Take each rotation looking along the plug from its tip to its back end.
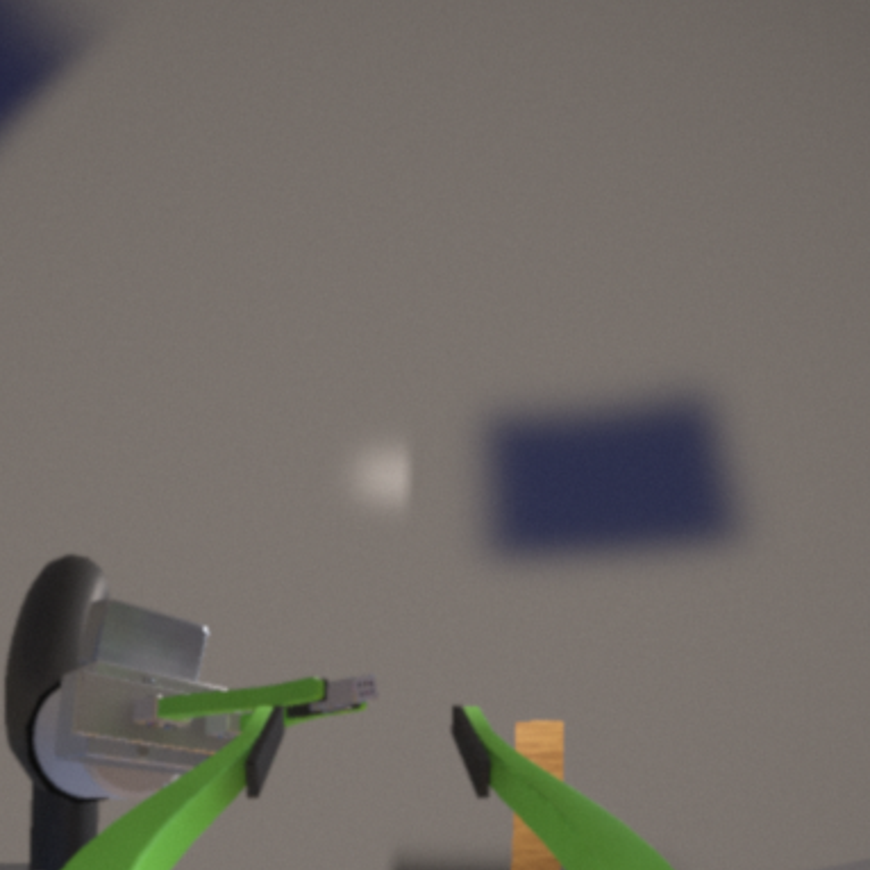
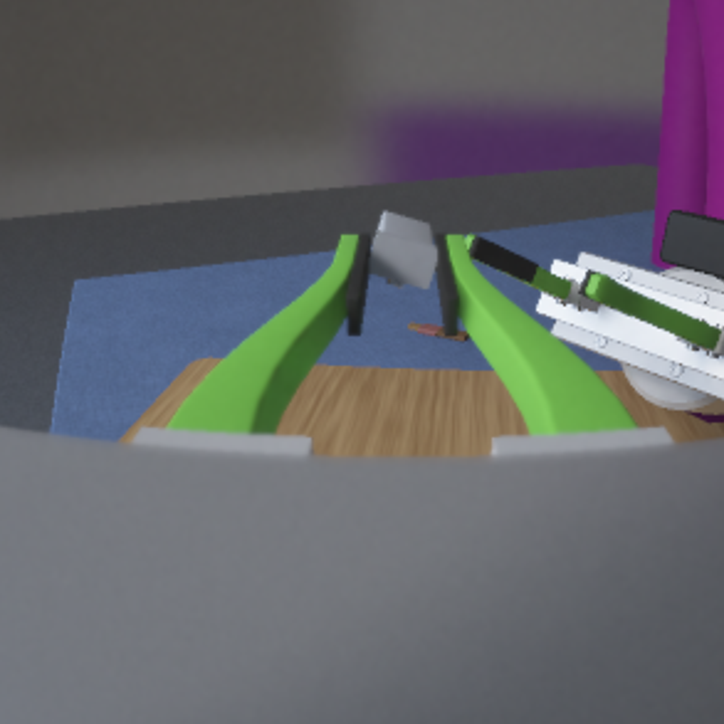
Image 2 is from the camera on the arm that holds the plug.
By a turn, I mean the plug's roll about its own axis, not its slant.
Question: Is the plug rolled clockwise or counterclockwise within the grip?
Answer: counterclockwise
